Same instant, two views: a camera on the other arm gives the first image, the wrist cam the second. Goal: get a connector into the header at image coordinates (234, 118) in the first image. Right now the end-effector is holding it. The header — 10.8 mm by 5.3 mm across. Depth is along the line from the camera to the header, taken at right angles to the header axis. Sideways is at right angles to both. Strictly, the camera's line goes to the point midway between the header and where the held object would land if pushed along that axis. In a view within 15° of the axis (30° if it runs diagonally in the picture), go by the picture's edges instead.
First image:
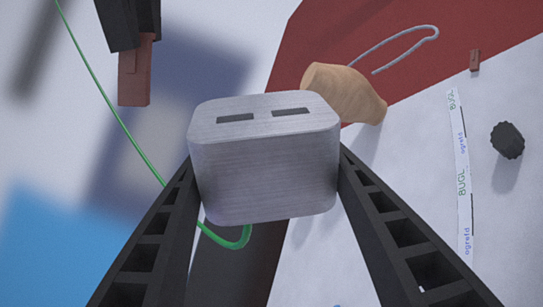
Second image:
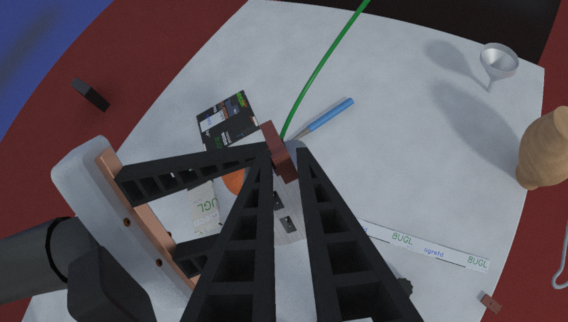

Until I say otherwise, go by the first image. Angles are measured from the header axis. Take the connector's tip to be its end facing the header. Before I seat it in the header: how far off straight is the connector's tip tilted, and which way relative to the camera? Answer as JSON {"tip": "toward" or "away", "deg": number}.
{"tip": "toward", "deg": 6}
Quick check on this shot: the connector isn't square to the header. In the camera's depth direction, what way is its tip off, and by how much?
Toward the camera, 6°
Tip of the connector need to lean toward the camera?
No
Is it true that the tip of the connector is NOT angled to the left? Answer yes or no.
no
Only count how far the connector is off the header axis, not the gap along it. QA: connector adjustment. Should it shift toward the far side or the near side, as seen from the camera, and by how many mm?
Near side, 20.3 mm
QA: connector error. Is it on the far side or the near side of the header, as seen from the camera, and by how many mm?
Far side, 20.3 mm
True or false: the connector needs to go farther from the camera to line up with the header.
False
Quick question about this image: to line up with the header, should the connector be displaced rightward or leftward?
It should be displaced rightward.
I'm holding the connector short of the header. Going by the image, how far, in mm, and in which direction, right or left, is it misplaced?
30.0 mm, left
